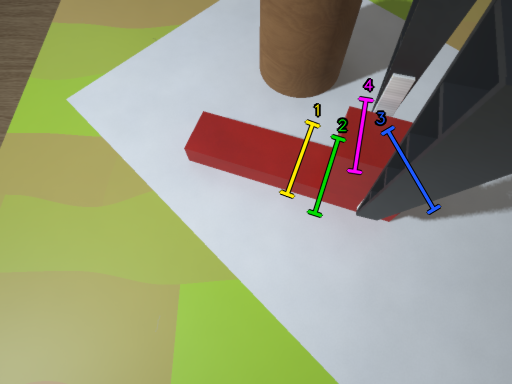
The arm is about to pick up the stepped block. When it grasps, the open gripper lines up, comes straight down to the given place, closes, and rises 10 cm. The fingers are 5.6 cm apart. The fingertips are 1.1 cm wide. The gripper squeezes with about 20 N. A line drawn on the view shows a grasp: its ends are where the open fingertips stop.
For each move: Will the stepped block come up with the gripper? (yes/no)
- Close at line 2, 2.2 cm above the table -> yes
